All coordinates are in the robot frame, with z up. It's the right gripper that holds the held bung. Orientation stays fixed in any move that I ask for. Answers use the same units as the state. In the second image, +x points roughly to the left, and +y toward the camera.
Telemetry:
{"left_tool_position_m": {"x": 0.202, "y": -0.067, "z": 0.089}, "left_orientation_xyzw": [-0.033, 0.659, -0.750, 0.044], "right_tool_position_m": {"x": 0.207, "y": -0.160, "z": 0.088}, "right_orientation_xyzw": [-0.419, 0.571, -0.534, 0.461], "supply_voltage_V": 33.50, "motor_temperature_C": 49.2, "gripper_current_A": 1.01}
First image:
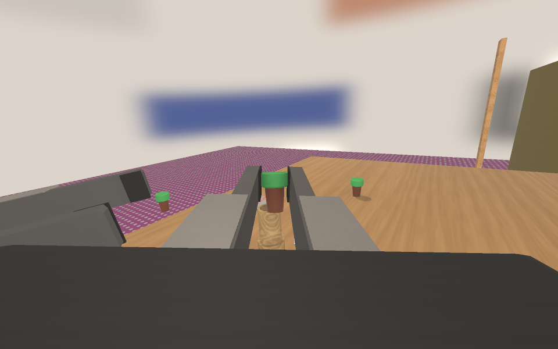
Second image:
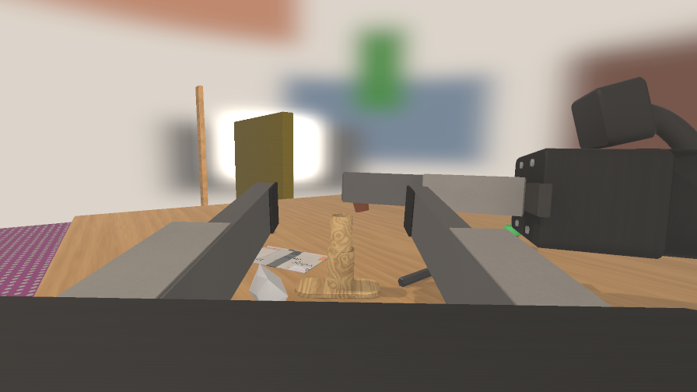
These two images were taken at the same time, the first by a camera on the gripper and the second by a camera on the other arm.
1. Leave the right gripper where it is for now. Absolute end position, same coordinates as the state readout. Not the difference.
{"x": 0.207, "y": -0.160, "z": 0.088}

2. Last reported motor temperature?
49.2 C
